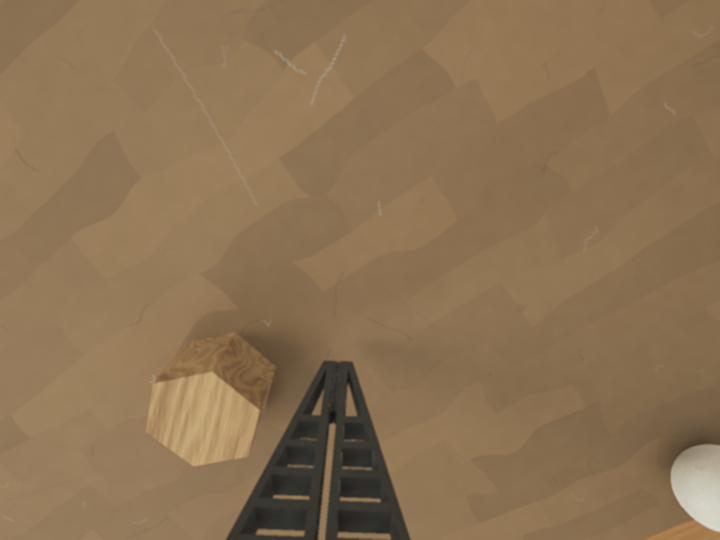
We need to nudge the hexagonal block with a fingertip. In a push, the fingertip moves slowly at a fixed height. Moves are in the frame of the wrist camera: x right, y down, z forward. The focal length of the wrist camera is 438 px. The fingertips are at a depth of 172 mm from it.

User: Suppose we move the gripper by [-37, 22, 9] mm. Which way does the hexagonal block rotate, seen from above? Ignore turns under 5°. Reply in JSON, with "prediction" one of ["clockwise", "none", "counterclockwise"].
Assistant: {"prediction": "clockwise"}

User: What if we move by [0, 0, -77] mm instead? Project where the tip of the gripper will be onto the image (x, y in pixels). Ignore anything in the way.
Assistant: [320, 447]

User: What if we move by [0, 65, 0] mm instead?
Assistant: [338, 532]

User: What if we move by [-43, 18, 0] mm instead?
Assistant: [229, 413]
